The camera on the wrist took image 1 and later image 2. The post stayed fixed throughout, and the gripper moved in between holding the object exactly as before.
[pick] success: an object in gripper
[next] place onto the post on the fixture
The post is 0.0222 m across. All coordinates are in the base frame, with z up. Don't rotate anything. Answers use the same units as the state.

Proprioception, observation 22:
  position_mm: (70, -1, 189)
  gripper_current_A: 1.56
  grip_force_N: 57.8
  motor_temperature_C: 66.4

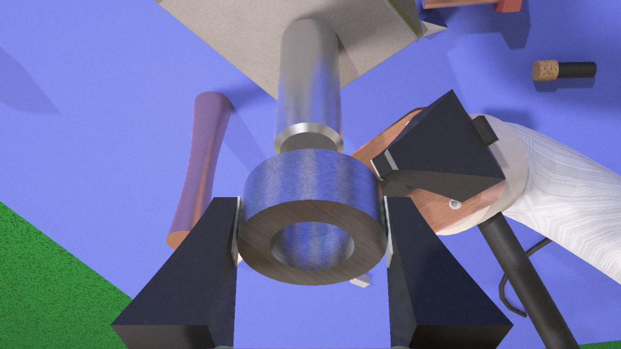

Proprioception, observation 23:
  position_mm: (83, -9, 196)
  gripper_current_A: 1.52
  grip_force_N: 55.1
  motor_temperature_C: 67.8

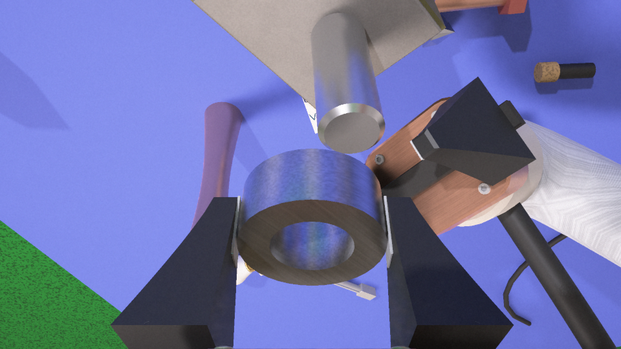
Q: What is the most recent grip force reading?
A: 55.1 N
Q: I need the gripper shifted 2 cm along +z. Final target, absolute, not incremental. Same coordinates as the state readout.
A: (83, -9, 216)
